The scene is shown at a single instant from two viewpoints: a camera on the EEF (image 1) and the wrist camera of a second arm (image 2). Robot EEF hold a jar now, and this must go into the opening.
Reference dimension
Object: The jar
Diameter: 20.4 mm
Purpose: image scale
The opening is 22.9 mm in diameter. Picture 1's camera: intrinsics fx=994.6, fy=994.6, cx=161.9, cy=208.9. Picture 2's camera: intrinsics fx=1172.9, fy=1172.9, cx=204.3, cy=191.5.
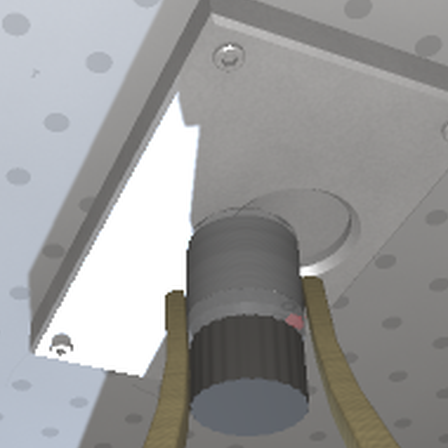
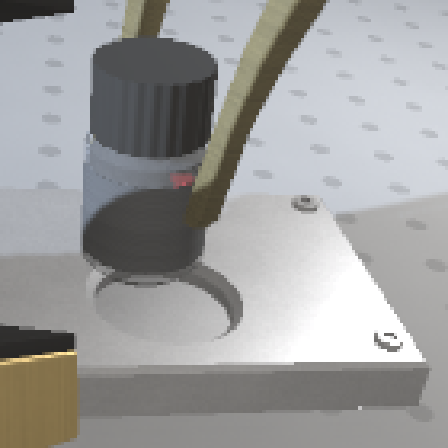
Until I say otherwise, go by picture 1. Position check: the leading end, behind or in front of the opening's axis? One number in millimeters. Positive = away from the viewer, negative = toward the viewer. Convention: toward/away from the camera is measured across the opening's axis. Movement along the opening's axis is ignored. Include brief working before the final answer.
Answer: Picture 1: leading end at [241, 235], opening at [291, 236]
Picture 2: leading end at [141, 259], opening at [165, 296]
Let g be the gap along the axis, d the offset away from picture 1's camera, and s the offset to the right in picture 1
s ≈ -9.2 mm
In picture 1 it looks -1.8 mm out along the axis: 0.75 g + 0.66 d + 0.02 s = -1.8
In picture 2 it looks 5.4 mm out along the axis: 0.83 g - 0.43 d - 0.35 s = 5.4
Solving: g = 0.9 mm, d = -3.4 mm
So: -3.4
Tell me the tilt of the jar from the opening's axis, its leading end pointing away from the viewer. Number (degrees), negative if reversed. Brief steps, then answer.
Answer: If it were straight, the jar would be seen about 48° from end-on
It's seen about 52° from end-on
Its rear end leans 52 - 48 = 4° away from the viewer, so its leading end points toward the viewer
So: -4
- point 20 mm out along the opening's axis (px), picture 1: [306, 321]
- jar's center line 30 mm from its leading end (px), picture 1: [248, 376]
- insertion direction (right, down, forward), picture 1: [-0.04, -0.72, 0.69]
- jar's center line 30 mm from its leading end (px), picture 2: [152, 96]
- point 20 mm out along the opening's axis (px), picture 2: [185, 189]
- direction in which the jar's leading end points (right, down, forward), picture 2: [-0.08, 0.88, 0.48]
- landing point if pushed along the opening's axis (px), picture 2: [140, 263]
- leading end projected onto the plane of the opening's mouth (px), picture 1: [241, 232]
